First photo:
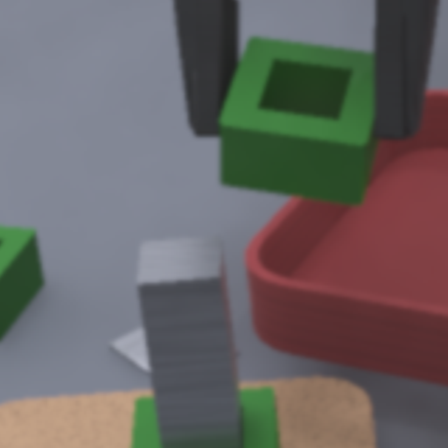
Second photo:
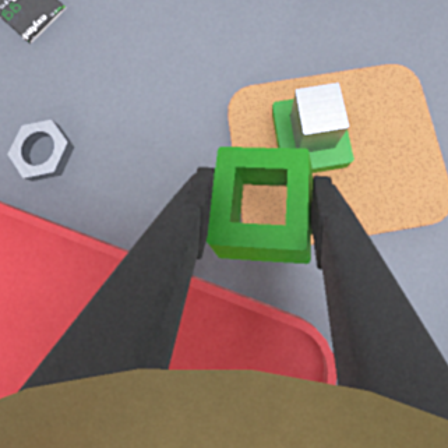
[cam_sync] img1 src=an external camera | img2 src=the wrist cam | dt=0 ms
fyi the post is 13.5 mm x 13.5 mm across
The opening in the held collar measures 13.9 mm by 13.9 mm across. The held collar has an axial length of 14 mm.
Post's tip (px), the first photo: [179, 259]
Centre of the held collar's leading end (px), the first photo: [303, 150]
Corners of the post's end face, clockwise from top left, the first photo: [141, 242], [221, 235], [220, 277], [137, 283]
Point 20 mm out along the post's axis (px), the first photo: [165, 151]
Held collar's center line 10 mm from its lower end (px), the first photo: [305, 106]
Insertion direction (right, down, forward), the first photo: [0.12, 0.90, 0.42]
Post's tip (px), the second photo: [321, 108]
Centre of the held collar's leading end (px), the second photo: [266, 211]
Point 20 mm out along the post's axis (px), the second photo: [328, 90]
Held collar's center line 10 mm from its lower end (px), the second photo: [261, 199]
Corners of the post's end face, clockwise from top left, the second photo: [295, 89], [338, 82], [348, 127], [304, 134]
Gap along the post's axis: 4 mm
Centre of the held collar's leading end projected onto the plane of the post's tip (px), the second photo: [266, 213]
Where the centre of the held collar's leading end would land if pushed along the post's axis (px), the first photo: [305, 172]
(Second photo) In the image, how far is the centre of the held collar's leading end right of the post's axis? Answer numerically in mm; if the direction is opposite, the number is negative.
-17
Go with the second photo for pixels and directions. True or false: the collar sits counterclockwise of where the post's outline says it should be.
False.
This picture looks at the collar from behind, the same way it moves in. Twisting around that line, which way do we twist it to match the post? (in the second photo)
Counterclockwise.
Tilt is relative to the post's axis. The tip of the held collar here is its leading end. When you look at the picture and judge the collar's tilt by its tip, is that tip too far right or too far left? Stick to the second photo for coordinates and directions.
The tip is too far right.
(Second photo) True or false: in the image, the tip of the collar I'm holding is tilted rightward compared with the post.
True
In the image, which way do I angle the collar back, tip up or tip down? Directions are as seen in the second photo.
Tip up
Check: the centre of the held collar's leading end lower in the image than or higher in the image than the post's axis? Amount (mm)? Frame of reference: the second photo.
29 mm lower
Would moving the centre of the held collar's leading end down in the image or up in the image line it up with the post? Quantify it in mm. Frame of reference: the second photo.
29 mm up
